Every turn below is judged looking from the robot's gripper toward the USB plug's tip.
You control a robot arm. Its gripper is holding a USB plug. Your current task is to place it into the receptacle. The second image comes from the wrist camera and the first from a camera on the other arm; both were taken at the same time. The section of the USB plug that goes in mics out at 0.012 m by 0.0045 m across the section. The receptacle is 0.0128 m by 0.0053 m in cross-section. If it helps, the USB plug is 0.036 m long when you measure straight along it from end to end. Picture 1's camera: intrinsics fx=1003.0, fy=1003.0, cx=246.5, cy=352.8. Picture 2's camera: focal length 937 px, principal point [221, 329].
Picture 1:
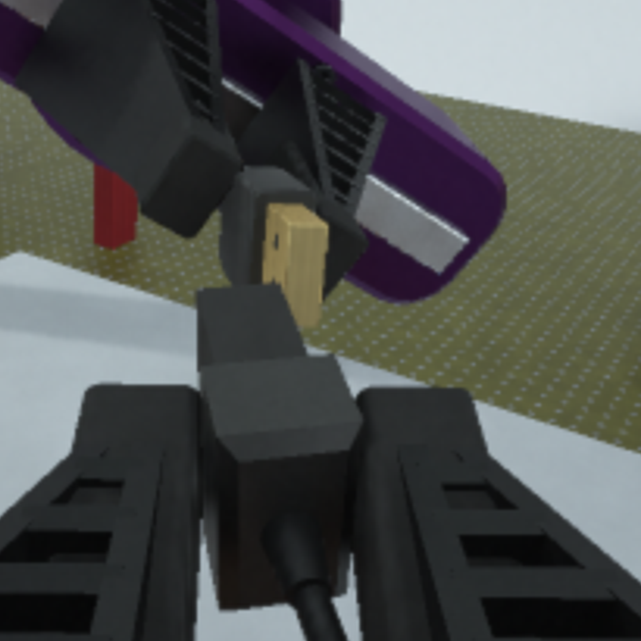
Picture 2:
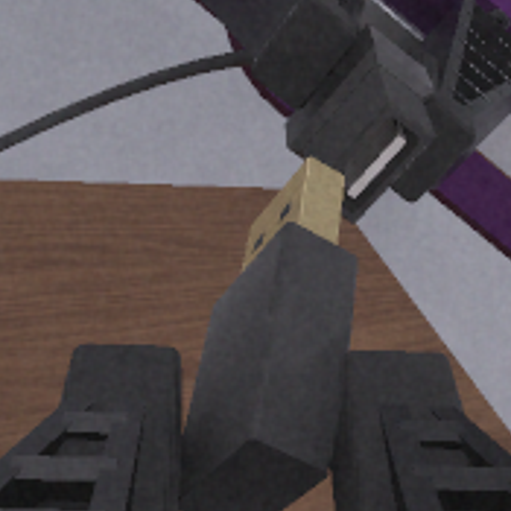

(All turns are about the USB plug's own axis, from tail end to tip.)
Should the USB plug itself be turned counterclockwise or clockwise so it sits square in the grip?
Counterclockwise

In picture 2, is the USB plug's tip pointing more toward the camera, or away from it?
Away

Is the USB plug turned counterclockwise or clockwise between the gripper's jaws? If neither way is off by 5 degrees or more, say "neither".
Clockwise
